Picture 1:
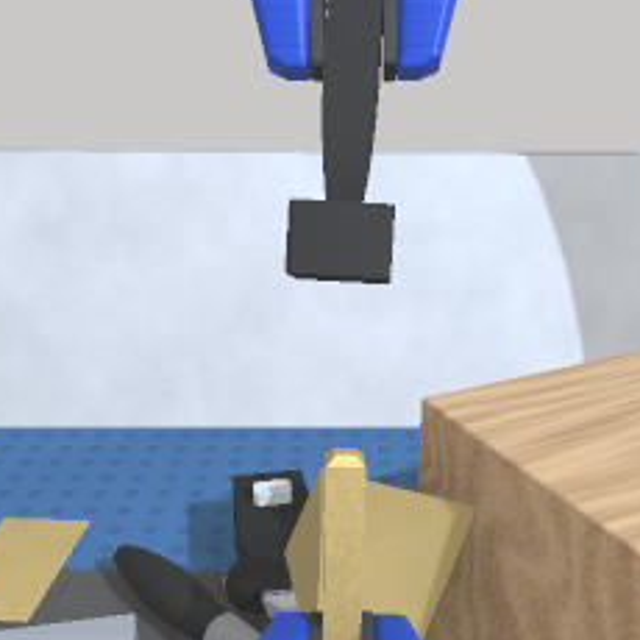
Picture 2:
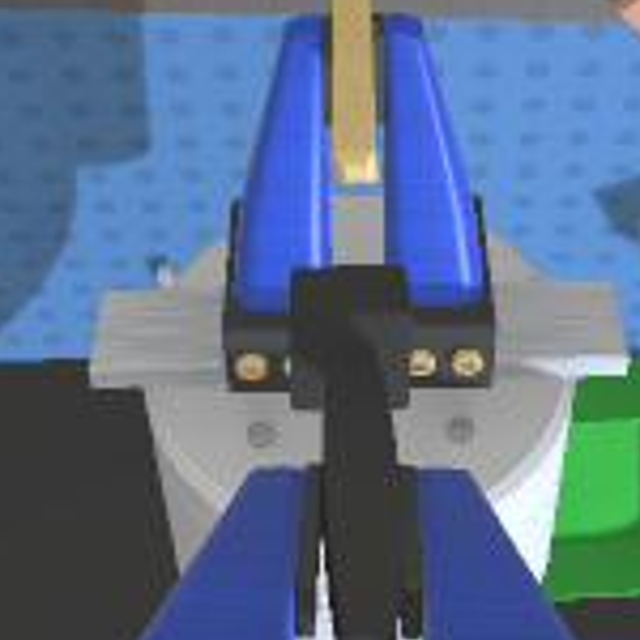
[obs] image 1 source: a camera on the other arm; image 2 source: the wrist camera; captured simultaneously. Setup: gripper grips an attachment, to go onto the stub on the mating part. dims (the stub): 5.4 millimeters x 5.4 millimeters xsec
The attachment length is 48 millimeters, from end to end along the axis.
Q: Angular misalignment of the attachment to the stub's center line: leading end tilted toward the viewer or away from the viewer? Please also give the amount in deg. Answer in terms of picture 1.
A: toward, 13 degrees
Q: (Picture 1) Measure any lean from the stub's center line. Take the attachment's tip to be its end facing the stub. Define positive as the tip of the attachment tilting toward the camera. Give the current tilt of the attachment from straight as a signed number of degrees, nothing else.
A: 13
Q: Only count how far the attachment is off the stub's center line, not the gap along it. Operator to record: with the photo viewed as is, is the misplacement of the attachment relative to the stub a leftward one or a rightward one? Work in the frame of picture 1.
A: Leftward
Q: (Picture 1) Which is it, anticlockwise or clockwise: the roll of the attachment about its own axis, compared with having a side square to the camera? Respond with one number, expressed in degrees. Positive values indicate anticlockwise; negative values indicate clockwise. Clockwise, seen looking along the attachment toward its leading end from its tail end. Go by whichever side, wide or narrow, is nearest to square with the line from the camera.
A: -3
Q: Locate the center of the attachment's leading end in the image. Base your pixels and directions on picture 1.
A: [340, 279]
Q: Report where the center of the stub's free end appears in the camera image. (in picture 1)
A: [345, 451]
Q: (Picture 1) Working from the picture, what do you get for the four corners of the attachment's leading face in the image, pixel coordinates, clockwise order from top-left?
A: [283, 274], [390, 280], [390, 284], [295, 279]
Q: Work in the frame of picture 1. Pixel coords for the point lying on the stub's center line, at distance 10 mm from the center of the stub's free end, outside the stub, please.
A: [346, 382]
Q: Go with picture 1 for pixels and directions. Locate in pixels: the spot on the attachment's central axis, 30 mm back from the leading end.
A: [353, 47]
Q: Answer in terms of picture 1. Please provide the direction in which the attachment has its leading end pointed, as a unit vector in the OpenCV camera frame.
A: [-0.06, 1.00, 0.04]
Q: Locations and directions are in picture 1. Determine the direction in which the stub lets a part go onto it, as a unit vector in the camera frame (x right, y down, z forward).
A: [-0.03, 0.96, 0.26]
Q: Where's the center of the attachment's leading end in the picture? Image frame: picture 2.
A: [347, 311]
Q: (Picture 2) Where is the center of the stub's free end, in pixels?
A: [355, 173]
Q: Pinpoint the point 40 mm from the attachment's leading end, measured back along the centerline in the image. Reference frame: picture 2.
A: [365, 583]
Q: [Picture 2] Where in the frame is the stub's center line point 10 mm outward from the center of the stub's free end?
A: [356, 228]
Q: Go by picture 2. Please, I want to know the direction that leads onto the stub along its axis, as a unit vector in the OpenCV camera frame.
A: [-0.02, -0.62, 0.78]
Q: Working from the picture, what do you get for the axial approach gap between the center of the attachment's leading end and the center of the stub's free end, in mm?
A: 24 mm
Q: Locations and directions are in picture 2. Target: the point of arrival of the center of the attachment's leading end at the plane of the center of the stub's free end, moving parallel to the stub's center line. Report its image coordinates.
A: [346, 171]
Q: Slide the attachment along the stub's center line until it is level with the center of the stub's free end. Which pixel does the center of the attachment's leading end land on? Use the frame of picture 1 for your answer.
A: [336, 450]
